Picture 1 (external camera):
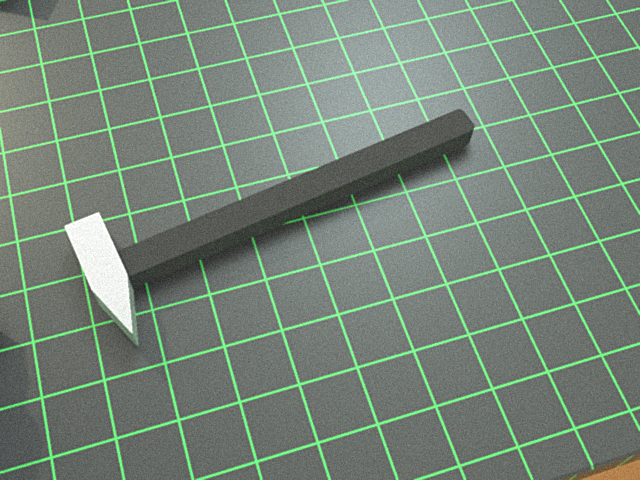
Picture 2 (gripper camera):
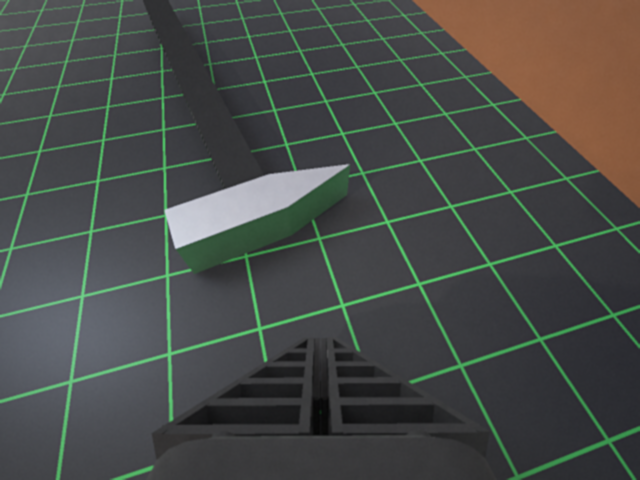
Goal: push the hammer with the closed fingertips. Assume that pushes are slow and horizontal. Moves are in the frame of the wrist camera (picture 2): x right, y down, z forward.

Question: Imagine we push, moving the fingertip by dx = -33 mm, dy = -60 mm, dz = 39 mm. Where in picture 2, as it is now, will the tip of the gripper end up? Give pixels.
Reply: [251, 204]

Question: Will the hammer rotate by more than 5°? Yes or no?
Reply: No

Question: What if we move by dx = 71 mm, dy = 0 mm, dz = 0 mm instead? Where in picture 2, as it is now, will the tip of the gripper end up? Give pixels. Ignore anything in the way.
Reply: [517, 356]

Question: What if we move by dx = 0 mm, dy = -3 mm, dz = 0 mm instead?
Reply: [320, 348]

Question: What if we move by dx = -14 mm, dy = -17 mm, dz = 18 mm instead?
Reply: [286, 299]

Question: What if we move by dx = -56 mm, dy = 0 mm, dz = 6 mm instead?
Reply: [173, 351]
